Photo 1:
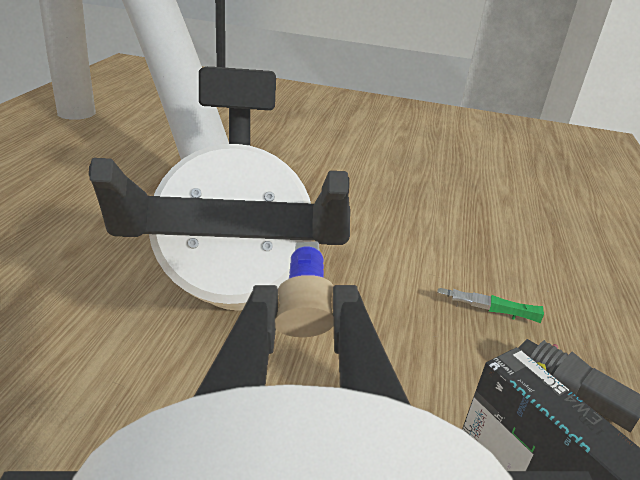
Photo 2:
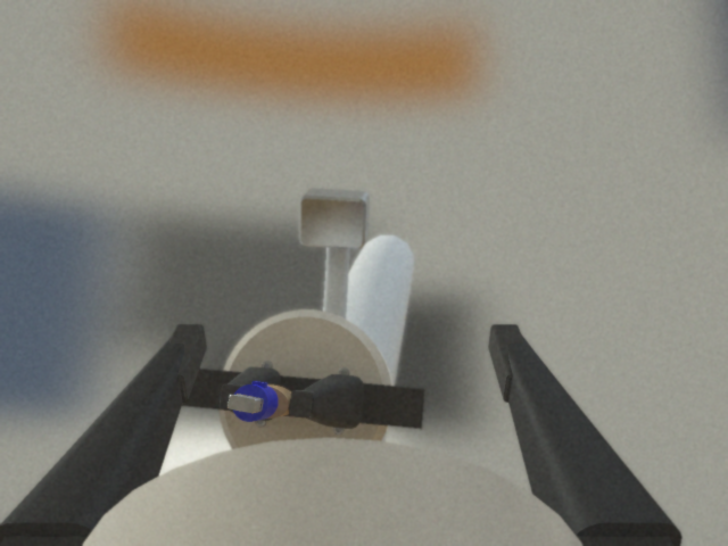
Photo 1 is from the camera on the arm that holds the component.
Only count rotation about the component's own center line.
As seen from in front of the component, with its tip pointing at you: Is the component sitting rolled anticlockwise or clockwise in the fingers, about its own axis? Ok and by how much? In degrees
5° clockwise
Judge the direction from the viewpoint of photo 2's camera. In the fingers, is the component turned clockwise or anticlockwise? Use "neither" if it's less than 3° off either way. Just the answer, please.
Clockwise
